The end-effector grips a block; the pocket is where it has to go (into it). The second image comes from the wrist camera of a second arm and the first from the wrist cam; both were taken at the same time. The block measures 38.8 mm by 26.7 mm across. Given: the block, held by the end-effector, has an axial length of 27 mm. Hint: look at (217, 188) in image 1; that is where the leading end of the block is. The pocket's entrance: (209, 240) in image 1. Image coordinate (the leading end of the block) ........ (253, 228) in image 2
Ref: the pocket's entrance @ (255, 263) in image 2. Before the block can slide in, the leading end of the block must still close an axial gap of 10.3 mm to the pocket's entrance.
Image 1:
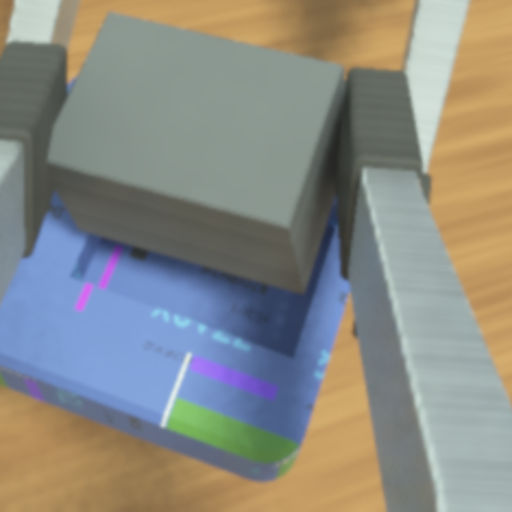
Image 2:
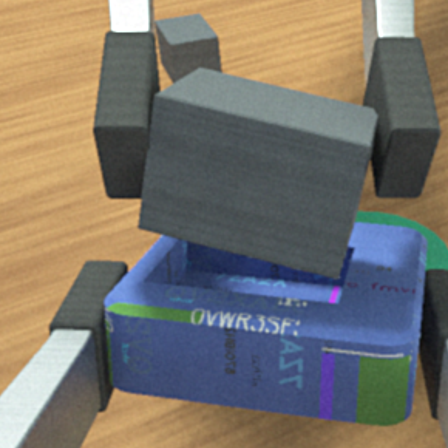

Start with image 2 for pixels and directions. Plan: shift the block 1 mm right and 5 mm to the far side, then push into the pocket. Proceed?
No. Tilt the block's back end 9.2° left, pivoting on its leading end. Then make that move, and push it straight in.

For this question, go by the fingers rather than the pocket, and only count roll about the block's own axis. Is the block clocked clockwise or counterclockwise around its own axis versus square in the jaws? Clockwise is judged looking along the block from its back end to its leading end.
clockwise

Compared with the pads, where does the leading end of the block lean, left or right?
left

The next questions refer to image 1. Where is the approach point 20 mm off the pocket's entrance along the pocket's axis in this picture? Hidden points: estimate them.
(210, 196)

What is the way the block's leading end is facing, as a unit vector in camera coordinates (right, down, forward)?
[0.09, 0.59, 0.80]

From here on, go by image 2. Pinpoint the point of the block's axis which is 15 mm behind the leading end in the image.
(266, 159)

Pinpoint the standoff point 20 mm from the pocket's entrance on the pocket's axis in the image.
(256, 174)

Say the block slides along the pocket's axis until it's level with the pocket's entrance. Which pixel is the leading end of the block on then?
(252, 274)

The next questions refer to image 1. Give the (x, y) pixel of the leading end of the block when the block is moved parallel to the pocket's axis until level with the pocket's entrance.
(216, 211)
